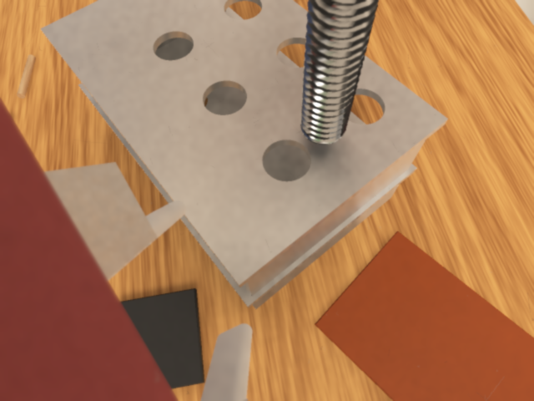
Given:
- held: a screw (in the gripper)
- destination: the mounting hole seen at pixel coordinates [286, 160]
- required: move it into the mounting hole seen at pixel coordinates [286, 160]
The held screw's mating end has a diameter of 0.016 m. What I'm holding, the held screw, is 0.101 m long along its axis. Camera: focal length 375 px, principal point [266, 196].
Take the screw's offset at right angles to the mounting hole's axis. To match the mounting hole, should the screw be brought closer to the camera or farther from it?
Closer

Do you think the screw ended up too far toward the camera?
No

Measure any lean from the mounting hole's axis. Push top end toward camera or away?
away

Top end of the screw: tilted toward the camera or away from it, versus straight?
Toward

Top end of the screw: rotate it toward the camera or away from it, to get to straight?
Away

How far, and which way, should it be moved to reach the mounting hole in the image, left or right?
11.2 mm left
